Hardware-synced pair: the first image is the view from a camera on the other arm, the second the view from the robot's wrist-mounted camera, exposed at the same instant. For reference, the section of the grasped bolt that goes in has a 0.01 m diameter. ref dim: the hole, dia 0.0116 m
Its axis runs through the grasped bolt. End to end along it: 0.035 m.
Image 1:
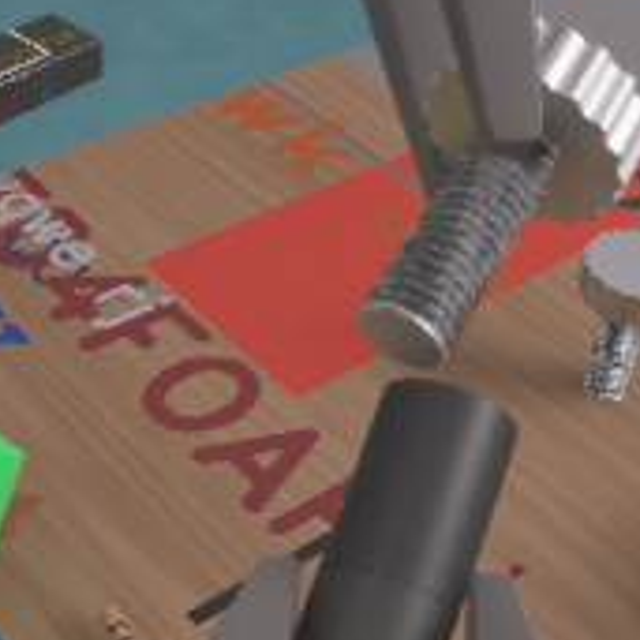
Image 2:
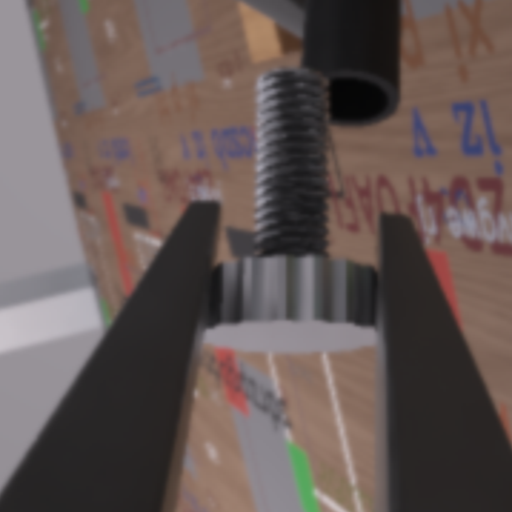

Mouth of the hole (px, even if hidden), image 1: [450, 413]
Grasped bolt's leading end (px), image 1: [399, 339]
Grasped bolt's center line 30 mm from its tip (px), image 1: [530, 131]
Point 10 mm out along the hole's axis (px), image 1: [479, 329]
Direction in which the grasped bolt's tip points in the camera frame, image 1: [-0.50, 0.75, -0.44]
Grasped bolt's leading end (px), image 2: [292, 80]
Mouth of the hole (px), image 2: [348, 100]
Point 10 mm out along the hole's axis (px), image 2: [345, 160]
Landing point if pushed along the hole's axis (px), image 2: [293, 66]
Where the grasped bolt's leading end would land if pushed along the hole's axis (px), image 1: [391, 359]

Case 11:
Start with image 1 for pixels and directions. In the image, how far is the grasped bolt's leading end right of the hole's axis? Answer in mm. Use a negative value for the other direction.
-7.3

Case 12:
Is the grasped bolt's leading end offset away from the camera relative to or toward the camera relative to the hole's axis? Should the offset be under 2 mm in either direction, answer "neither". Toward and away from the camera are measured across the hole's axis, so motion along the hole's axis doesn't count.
Toward

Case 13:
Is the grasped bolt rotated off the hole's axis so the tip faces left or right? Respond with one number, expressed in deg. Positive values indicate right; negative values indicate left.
-11

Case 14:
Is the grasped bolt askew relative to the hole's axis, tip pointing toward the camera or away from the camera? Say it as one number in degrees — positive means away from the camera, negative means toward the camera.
-4

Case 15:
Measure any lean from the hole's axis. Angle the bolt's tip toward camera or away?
away
